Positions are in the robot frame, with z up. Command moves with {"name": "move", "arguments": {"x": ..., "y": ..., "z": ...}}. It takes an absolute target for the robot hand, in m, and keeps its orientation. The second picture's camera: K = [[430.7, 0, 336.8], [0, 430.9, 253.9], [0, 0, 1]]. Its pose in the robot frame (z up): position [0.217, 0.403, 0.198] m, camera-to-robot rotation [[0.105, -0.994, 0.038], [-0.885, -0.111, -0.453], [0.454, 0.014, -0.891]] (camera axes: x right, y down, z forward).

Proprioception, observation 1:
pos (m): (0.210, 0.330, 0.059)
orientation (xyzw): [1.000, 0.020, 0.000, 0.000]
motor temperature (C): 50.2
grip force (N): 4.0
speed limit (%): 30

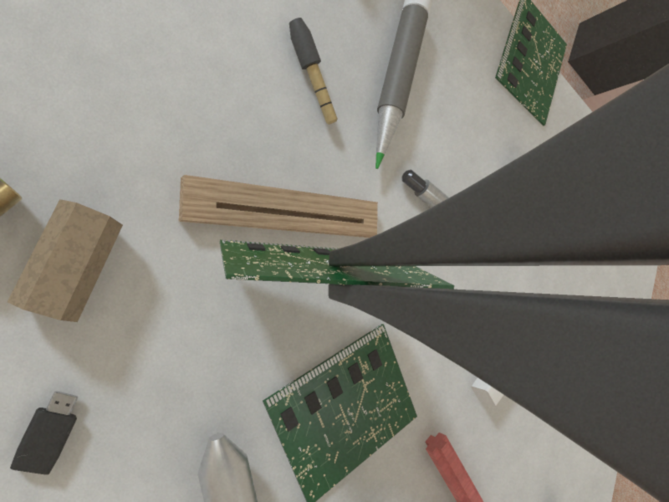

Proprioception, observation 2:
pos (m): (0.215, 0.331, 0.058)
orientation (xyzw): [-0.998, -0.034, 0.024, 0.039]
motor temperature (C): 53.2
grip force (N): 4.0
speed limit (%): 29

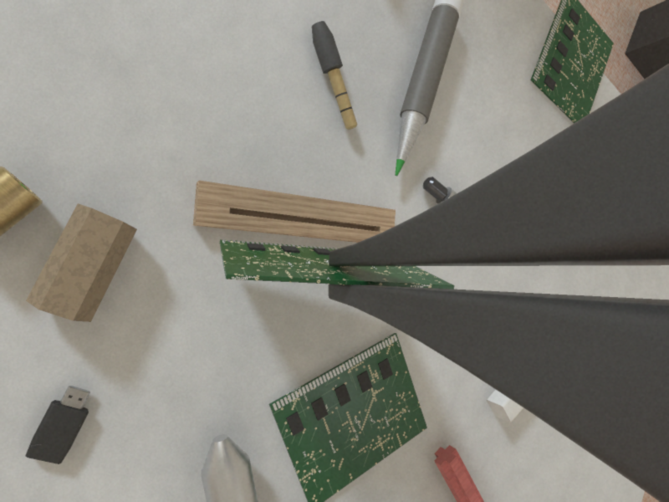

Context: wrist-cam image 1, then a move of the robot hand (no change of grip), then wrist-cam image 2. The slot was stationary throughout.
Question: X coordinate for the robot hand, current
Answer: 0.215 m

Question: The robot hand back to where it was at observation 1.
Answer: {"name": "move", "arguments": {"x": 0.210, "y": 0.330, "z": 0.059}}
